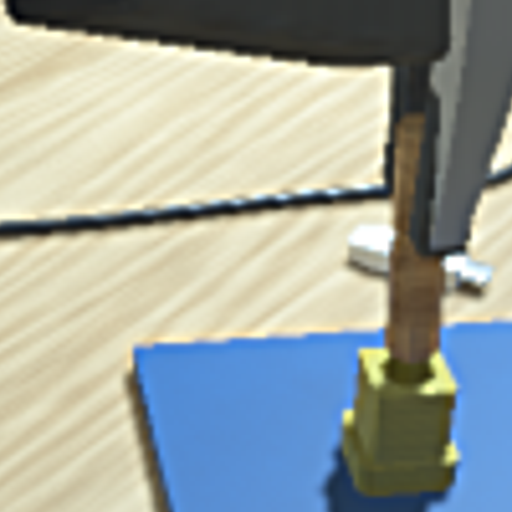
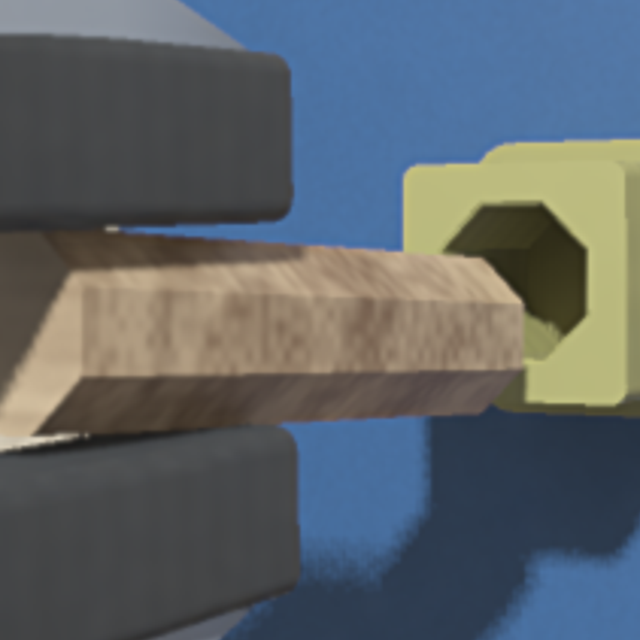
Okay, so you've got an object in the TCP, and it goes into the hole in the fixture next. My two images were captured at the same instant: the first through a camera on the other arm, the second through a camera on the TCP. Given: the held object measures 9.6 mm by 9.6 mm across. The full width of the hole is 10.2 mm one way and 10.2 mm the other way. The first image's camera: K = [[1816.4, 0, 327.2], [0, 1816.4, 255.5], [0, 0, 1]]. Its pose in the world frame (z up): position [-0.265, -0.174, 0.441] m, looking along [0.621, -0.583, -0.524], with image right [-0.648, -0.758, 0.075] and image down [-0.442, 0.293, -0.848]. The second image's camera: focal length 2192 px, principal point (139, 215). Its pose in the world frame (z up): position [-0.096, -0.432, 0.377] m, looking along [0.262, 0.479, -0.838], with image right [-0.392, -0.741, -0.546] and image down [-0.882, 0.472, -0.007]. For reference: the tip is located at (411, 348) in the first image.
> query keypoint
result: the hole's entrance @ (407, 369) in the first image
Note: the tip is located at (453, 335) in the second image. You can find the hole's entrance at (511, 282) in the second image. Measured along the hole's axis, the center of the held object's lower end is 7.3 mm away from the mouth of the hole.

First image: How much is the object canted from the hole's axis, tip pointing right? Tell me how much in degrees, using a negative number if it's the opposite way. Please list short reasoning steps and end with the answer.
Tip at (411, 348)
10 mm back along its center line: (415, 301)
If it were straight, that would be at (417, 303)
The difference has a component of 2.5 px left
At about 5.48 px/mm, that's 2.5 / 5.48 = 0.5 mm
Its rear end leans asin(0.5 / 10) = 3° that way, so its tip points right
=> 3
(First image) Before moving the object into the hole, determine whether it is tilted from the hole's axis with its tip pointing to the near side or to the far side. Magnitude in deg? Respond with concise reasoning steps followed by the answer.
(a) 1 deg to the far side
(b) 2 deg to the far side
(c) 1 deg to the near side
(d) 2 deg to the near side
If it were straight, the object would be seen about 56° from end-on
It's seen about 58° from end-on
Its rear end leans 58 - 56 = 2° to the far side, so its tip points to the near side
=> d
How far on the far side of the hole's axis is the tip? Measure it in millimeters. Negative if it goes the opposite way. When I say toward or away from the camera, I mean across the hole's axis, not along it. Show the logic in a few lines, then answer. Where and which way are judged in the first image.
The first image: tip at (411, 348), hole at (407, 369)
The second image: tip at (453, 335), hole at (511, 282)
Let g be the gap along the axis, d the offset away from the first image's camera, and s the offset to the right in the first image
s ≈ 0.3 mm
In the first image it looks 4.1 mm out along the axis: 0.82 g + 0.57 d = 4.1
In the second image it looks 3.1 mm across the axis (down is positive): -0.93 d + 0.37 s = 3.1
Solving: g = 7.2 mm, d = -3.2 mm
=> -3.2
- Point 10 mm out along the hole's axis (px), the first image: (413, 326)
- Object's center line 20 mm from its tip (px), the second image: (287, 333)
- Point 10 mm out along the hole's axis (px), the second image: (446, 285)
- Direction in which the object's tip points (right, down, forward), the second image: [0.57, 0.05, 0.82]
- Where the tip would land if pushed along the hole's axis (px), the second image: (500, 330)
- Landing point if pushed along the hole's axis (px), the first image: (408, 380)
